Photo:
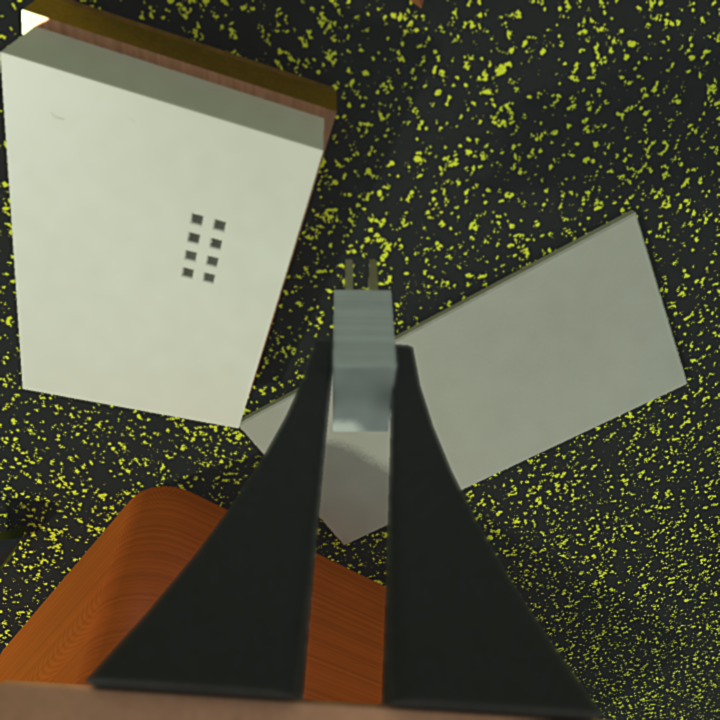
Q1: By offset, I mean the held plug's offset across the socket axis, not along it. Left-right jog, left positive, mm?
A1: 36 mm
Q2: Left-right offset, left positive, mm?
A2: -36 mm
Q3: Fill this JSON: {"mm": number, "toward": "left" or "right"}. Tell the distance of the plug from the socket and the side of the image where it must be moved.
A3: {"mm": 36, "toward": "left"}
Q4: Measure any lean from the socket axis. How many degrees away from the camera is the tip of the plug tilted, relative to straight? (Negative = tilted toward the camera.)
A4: -7.1°
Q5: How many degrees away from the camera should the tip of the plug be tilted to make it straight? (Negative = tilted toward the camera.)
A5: 7.1°
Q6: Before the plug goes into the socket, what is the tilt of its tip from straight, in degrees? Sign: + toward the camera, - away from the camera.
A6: +7.1°
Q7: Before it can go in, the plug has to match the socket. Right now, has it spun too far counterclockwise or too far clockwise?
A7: counterclockwise
